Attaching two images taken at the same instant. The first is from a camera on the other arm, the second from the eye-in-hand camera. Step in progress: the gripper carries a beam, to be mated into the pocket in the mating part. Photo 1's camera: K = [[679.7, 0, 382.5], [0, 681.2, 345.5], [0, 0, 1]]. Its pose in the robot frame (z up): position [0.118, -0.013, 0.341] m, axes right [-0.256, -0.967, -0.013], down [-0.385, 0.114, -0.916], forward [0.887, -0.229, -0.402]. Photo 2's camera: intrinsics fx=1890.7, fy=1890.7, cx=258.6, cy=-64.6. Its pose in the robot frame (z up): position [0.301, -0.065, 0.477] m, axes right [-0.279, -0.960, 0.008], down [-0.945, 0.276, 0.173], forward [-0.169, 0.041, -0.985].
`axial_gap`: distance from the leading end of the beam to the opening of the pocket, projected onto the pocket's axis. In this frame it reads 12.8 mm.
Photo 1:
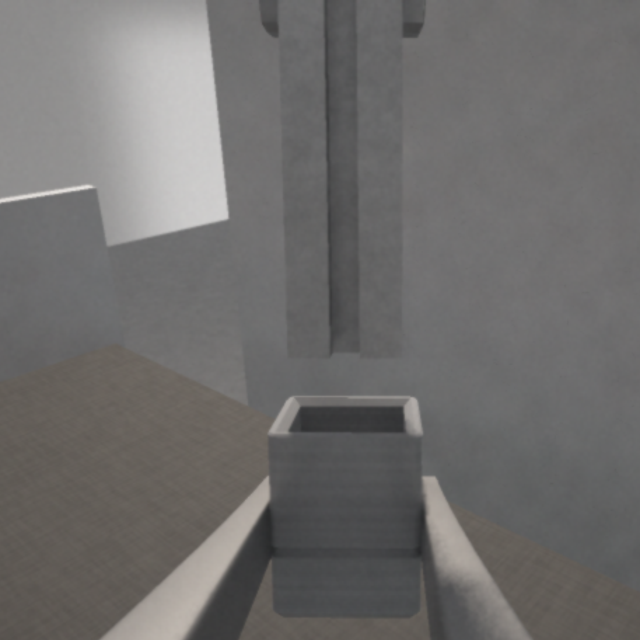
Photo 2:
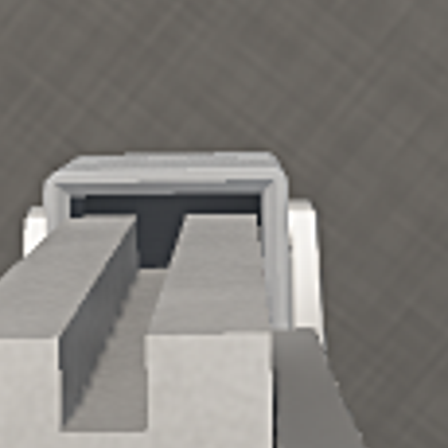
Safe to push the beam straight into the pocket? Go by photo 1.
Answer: Yes. It's lined up and straight, so push it straight in.
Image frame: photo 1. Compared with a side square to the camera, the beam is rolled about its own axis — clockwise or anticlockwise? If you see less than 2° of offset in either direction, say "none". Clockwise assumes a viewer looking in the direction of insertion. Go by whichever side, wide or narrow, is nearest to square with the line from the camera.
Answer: Clockwise
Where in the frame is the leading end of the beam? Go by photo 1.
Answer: [348, 348]
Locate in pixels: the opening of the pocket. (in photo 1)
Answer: [349, 413]
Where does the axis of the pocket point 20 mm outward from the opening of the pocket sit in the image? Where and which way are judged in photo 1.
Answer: [348, 310]
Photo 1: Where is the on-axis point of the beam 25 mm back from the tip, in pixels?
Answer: [346, 213]
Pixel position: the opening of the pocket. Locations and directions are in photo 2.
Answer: [167, 292]
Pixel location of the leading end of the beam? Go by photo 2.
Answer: [163, 311]
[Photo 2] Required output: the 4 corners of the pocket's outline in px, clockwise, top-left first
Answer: [69, 197], [262, 192], [266, 388], [71, 393]
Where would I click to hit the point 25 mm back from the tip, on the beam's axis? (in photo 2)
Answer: [152, 348]
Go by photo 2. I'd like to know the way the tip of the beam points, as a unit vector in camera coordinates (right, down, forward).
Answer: [-0.01, 0.06, 1.00]
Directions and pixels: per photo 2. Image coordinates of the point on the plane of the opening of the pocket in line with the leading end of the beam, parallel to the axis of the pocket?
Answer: [167, 296]
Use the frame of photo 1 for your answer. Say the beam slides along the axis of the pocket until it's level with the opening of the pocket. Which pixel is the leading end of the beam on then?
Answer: [348, 414]
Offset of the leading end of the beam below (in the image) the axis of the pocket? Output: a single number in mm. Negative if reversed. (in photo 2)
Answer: +0.4
